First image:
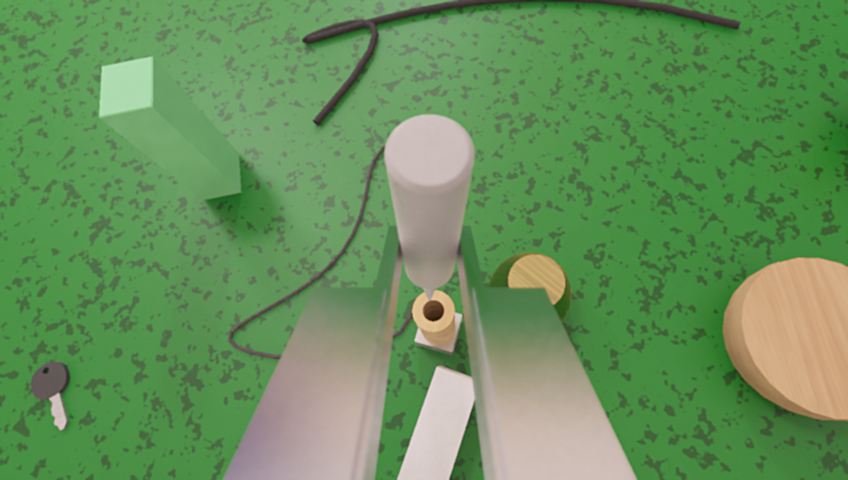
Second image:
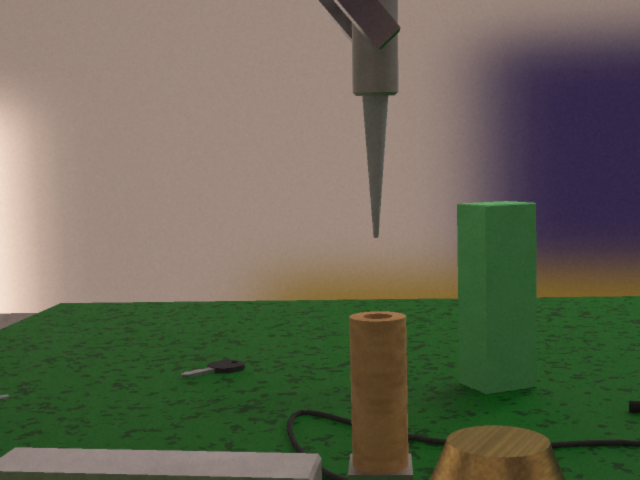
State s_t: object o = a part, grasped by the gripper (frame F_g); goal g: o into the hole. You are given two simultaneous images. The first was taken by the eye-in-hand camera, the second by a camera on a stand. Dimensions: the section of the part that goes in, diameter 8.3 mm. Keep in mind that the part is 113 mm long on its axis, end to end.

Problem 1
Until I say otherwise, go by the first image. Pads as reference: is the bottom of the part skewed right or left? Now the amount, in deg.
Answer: 0 deg
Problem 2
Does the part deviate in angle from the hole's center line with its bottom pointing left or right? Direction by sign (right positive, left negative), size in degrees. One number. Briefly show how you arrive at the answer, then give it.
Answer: Bottom at (429, 298)
50 mm back along its center line: (429, 261)
If it were straight, that would be at (418, 261)
The difference has a component of 10.8 px right
At about 3.45 px/mm, that's 10.8 / 3.45 = 3.1 mm
Its tail end leans asin(3.1 / 50) = 4° that way, so its bottom points left
Answer: -4
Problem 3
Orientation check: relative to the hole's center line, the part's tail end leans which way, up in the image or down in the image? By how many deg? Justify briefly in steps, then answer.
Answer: Bottom at (429, 298)
50 mm back along its center line: (429, 261)
If it were straight, that would be at (418, 261)
The difference has a component of 0.5 px down in the image
At about 3.31 px/mm, that's 0.5 / 3.31 = 0.2 mm
Its tail end leans asin(0.2 / 50) = 0° that way
Answer: 0 deg
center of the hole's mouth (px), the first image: (433, 310)
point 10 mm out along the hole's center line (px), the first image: (432, 306)
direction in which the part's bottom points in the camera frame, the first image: [0.00, 0.33, 0.95]
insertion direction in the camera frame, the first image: [0.06, 0.33, 0.94]
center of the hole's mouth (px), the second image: (377, 316)
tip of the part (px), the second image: (376, 237)
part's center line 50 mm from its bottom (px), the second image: (375, 81)
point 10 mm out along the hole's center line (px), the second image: (377, 286)
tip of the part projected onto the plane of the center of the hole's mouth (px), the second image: (377, 316)
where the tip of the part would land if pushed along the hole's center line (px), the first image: (433, 310)
